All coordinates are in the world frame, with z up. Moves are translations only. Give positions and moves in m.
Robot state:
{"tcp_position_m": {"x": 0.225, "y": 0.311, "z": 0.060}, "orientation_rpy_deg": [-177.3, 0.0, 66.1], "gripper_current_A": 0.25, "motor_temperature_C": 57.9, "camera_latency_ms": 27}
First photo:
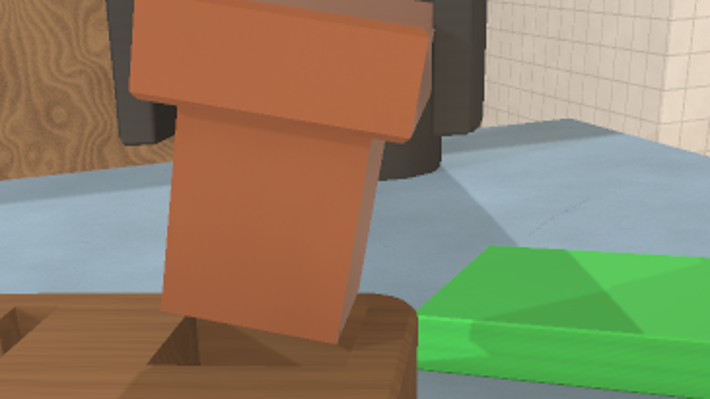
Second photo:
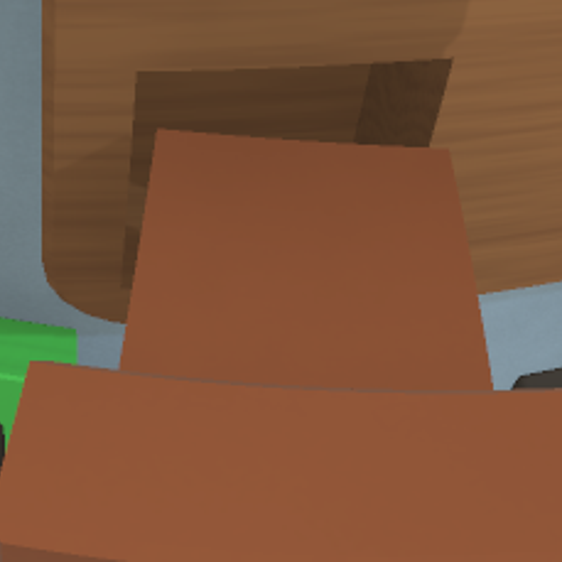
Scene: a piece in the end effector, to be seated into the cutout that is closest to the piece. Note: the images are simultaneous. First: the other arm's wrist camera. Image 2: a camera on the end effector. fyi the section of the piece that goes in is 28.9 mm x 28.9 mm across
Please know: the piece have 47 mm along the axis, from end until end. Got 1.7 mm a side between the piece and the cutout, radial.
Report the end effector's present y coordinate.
0.311
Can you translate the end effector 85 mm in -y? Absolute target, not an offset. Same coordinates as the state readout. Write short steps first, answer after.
Now at {"x": 0.225, "y": 0.311, "z": 0.060}
Move by {"x": 0.000, "y": -0.085, "z": 0.000}
x: 0.225 + 0.000 = 0.225
y: 0.311 - 0.085 = 0.226
z: 0.060 + 0.000 = 0.060
Answer: {"x": 0.225, "y": 0.226, "z": 0.060}
